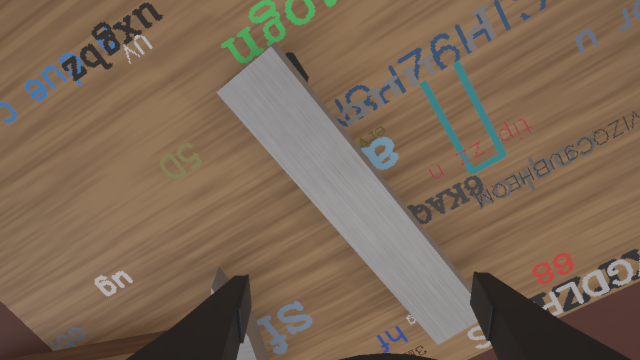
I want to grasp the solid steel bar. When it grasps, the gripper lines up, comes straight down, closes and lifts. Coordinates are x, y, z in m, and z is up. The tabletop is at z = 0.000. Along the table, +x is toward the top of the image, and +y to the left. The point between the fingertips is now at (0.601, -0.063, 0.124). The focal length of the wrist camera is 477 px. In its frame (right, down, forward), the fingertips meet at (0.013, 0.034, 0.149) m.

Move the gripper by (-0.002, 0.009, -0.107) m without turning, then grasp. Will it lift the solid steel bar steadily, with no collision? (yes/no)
no

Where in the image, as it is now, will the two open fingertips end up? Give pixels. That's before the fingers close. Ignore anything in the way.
(262, 172) and (394, 170)

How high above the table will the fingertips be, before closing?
0.017 m
